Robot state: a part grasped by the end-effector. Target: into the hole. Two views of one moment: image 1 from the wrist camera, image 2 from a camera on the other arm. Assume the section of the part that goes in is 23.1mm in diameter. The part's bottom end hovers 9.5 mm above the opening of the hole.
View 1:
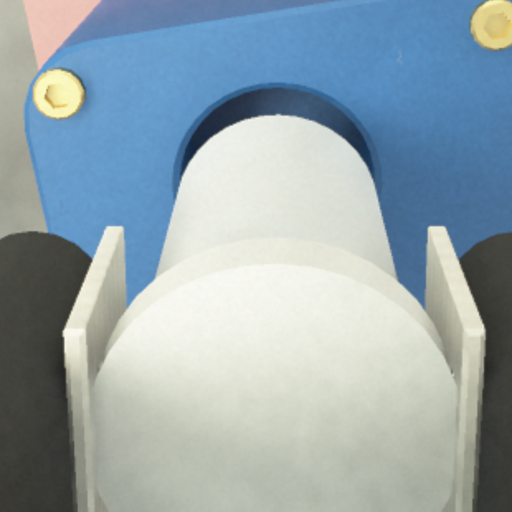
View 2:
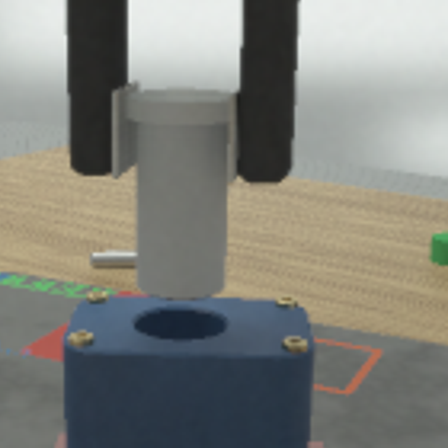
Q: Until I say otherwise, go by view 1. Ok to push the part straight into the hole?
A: Yes. It's lined up and straight, so push it straight in.
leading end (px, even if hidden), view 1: [277, 209]
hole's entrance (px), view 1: [277, 184]
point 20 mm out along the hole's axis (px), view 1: [277, 244]
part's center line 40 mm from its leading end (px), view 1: [275, 377]
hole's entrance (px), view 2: [180, 322]
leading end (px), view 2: [181, 287]
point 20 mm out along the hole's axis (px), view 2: [181, 249]
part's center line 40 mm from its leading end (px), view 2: [182, 133]
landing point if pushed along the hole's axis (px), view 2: [180, 322]
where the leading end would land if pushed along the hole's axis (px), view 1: [277, 183]
